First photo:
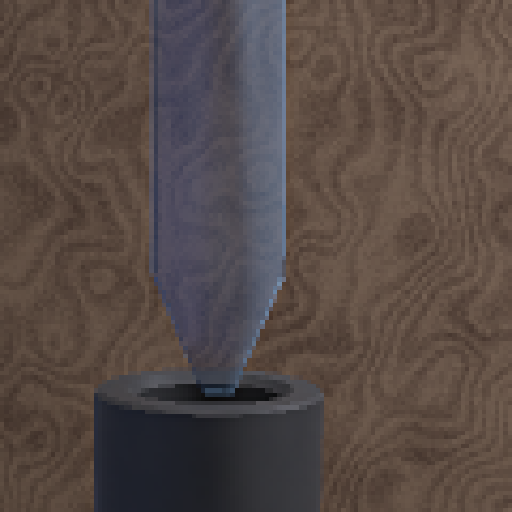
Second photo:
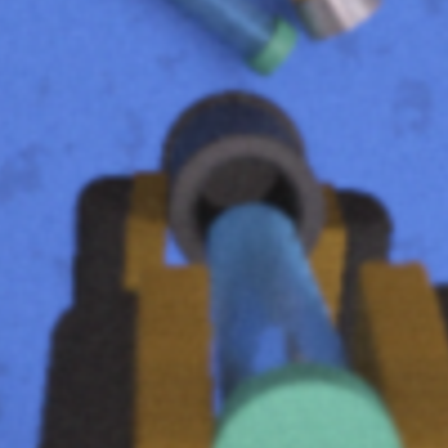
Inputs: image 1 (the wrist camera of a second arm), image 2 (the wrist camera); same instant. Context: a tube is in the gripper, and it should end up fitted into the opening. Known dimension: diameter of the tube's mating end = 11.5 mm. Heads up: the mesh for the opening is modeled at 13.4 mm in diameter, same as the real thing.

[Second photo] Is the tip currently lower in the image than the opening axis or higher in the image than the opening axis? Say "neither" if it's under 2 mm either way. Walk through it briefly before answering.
Tip at [248, 234], opening at [246, 212]
Gap along the axis ≈ 0.2 mm
Pushed straight in, it lands at [248, 233]
Its miss has a component of 21.7 px toward the bottom of the picture
Scale that way ≈ 7.54 px/mm
Offset = 21.7 / 7.54 = 2.9 mm
Answer: Lower
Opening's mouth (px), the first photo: [209, 387]
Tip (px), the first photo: [217, 391]
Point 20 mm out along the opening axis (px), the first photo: [211, 163]
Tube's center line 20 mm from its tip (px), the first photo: [219, 163]
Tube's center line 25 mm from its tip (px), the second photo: [258, 274]
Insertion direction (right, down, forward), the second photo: [0.00, -0.06, 1.00]
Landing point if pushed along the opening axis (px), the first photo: [217, 393]
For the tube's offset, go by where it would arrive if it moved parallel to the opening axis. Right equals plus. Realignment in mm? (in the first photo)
-0.7 mm
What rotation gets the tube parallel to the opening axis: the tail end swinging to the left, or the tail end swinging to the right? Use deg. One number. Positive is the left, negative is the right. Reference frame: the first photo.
0
